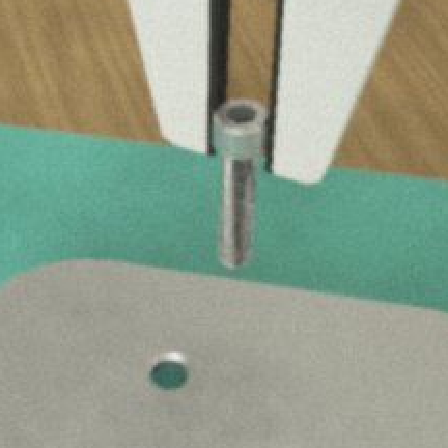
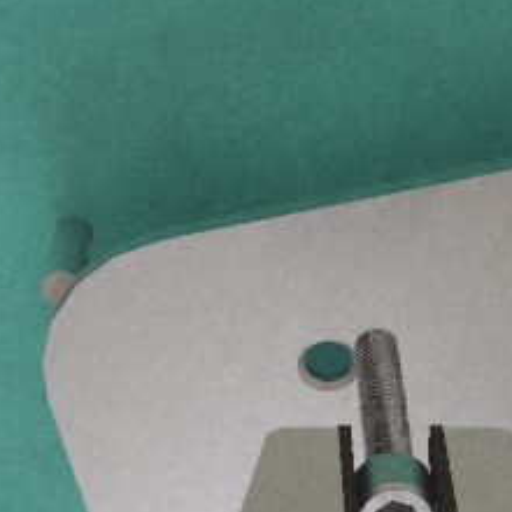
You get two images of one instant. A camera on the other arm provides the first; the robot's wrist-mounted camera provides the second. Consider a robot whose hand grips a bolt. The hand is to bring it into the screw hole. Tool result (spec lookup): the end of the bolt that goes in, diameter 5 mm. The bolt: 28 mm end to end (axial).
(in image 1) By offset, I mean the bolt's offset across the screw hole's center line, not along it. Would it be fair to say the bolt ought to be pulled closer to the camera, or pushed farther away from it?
pulled

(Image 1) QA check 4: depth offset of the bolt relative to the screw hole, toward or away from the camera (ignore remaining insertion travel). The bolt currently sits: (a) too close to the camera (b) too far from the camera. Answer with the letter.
b

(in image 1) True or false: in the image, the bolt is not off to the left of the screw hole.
True
